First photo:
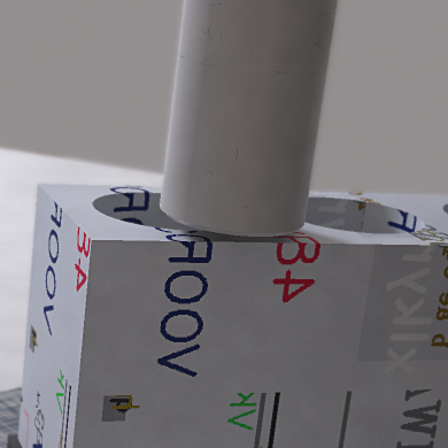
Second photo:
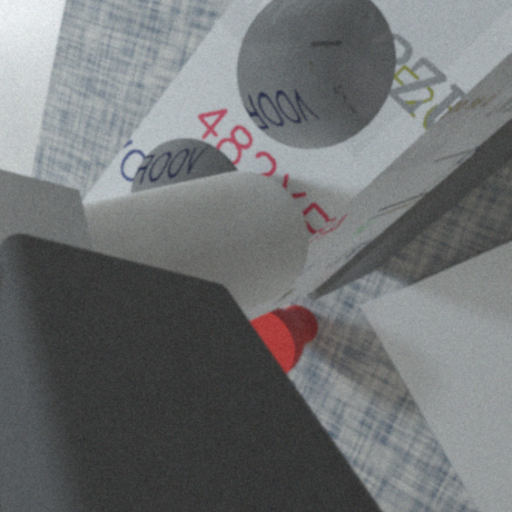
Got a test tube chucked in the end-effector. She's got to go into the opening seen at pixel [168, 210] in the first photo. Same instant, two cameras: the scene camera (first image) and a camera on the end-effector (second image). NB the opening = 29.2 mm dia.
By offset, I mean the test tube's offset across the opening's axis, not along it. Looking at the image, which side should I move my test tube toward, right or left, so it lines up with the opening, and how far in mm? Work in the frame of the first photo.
Left, 12 mm

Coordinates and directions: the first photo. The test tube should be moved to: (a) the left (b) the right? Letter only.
a

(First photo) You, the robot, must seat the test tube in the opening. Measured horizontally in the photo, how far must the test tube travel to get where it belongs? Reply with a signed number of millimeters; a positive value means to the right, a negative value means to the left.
-12 mm

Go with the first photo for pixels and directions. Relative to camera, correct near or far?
Far

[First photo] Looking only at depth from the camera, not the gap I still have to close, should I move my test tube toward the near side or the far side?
Toward the far side.

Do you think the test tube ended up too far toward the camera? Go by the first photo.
Yes
